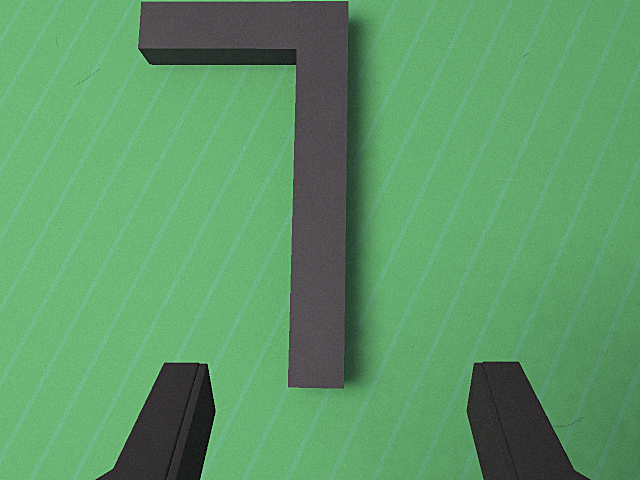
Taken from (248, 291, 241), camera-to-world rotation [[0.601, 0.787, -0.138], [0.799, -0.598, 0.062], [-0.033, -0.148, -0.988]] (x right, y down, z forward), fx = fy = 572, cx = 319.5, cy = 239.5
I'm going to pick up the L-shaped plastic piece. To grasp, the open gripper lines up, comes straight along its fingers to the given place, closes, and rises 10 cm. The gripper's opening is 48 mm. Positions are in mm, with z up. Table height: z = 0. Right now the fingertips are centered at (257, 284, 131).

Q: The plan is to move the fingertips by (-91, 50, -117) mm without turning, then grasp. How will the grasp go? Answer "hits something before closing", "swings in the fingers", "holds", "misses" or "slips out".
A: holds

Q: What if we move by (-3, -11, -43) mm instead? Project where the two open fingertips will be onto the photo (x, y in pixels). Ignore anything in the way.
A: (207, 387) and (391, 387)

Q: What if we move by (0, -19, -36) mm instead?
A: (181, 418) and (375, 418)

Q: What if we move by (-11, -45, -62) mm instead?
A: (112, 428) and (276, 428)

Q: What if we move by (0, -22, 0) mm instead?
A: (117, 458) and (377, 459)
